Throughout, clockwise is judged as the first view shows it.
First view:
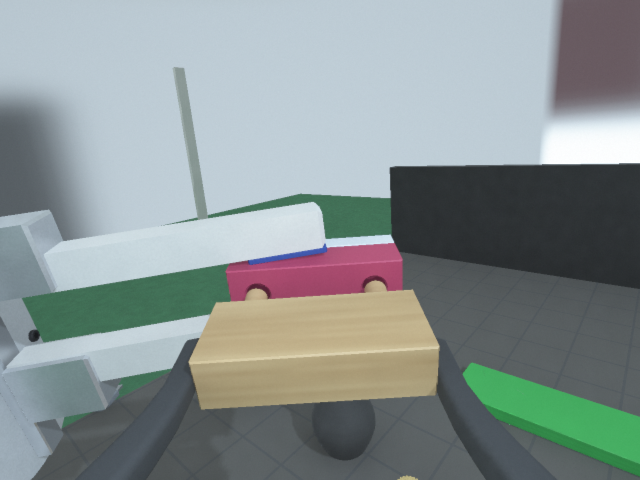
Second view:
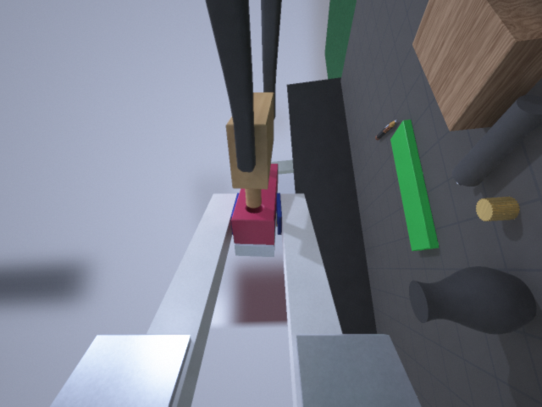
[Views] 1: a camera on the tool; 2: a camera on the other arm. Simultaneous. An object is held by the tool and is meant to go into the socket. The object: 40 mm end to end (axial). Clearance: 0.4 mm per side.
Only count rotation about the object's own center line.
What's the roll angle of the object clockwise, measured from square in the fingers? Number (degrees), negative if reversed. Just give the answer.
-4

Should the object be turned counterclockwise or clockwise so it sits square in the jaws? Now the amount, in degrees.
4° clockwise
